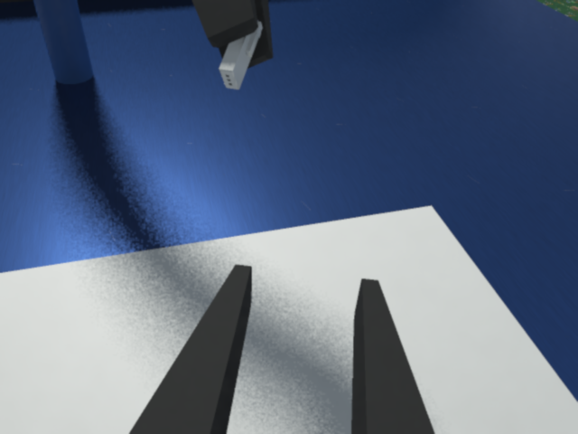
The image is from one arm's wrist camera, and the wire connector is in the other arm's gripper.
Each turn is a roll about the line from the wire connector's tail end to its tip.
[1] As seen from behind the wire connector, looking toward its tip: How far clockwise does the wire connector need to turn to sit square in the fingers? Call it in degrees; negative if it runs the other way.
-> 10.9

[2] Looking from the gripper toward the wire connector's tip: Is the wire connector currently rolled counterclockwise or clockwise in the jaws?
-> Counterclockwise

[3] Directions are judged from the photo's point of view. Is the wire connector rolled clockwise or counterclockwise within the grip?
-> Clockwise

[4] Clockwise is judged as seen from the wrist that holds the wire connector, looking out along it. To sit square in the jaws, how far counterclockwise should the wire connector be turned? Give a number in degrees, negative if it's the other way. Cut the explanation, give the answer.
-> -10.9
